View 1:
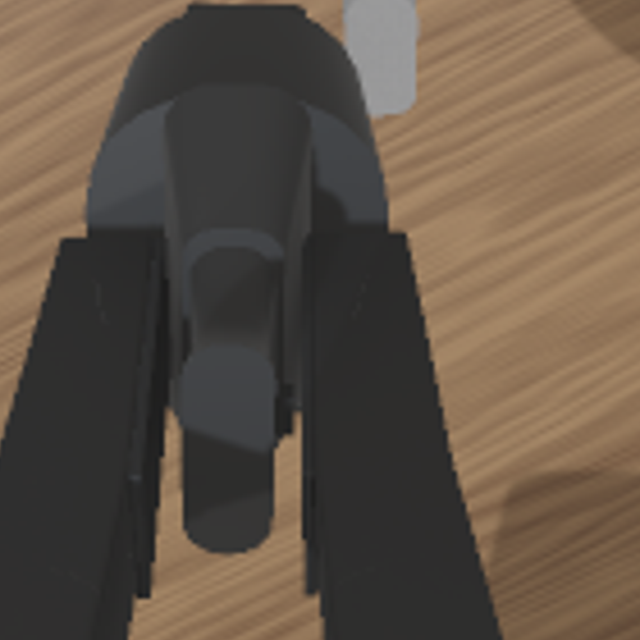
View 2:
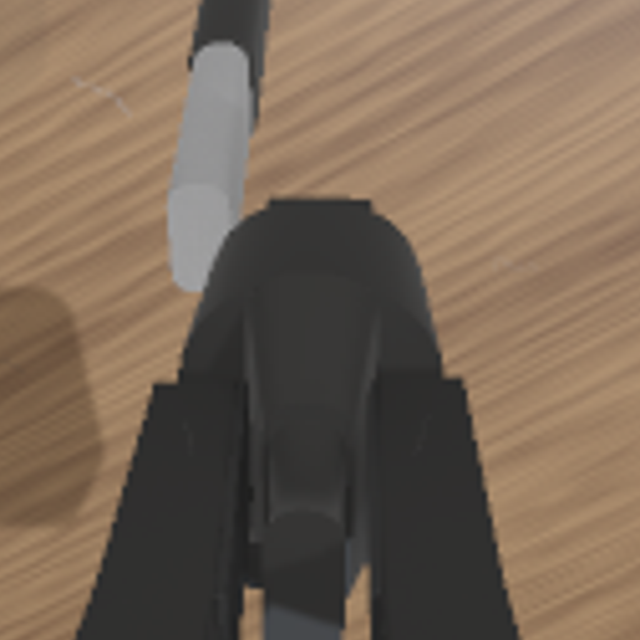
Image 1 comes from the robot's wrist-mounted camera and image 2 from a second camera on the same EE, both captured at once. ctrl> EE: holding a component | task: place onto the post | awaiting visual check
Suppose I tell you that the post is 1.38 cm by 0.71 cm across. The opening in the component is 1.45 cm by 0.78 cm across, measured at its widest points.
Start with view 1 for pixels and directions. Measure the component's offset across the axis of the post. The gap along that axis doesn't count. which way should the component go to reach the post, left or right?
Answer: right
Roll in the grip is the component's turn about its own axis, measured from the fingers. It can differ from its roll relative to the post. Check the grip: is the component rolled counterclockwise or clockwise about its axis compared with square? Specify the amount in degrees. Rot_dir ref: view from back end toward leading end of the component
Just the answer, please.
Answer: 2° clockwise
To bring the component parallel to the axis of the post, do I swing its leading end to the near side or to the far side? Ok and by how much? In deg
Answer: 0°
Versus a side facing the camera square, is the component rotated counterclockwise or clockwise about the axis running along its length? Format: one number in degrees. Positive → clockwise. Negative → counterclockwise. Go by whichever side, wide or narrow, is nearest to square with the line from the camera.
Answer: -2
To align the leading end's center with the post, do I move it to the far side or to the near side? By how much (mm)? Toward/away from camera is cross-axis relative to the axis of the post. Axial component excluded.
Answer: 0.3 mm to the far side
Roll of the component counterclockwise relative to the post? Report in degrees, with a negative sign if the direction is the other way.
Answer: -2
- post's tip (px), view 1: (381, 55)
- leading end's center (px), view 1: (245, 85)
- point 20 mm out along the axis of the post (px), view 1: (388, 160)
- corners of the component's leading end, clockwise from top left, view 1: (185, 1), (305, 3), (302, 166), (186, 163)
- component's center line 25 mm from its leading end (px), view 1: (238, 227)
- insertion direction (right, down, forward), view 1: [0.01, -0.48, 0.88]
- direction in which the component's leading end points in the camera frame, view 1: [0.01, -0.48, 0.88]
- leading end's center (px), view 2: (318, 270)
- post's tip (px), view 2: (200, 239)
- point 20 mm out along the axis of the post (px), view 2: (185, 335)
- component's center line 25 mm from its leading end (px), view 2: (312, 400)
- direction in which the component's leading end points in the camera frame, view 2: [0.01, -0.48, 0.88]
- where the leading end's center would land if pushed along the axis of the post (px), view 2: (320, 241)
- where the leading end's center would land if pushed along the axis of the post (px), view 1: (246, 54)
